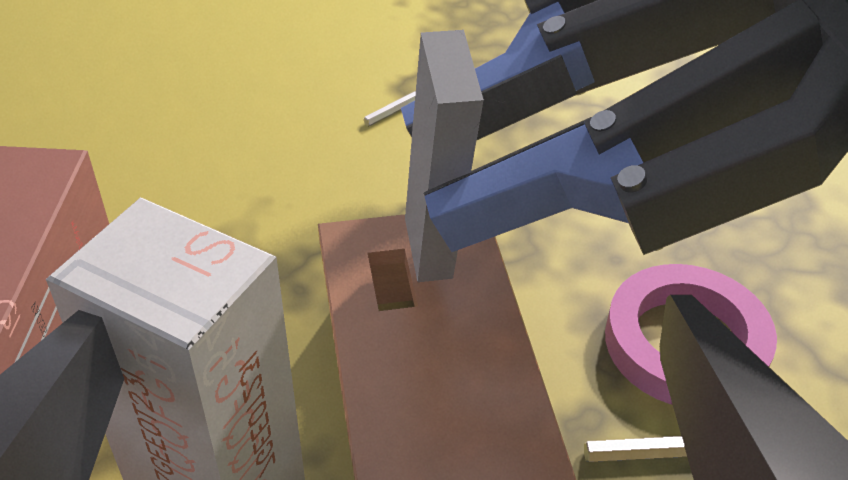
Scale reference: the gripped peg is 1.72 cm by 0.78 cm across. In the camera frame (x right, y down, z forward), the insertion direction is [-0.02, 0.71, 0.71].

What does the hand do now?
Swing the gripped peg's upper end 3 degrees left and 10 degrees away from the camera, pivoting on its lower end. Shift the gripped peg 8 mm left and 1 mm towards the camera. Then slide it straight in.
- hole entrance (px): [392, 278]
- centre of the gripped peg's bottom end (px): [428, 247]
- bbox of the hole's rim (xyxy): [367, 248, 418, 311]
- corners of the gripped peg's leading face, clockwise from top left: [404, 218], [438, 215], [453, 278], [417, 282]
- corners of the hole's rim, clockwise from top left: [367, 252], [404, 248], [418, 306], [378, 311]
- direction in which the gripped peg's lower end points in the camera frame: [-0.07, 0.57, 0.82]
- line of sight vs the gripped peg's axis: 35 degrees
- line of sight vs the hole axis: 43 degrees
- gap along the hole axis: 9 mm
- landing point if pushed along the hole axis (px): [427, 274]
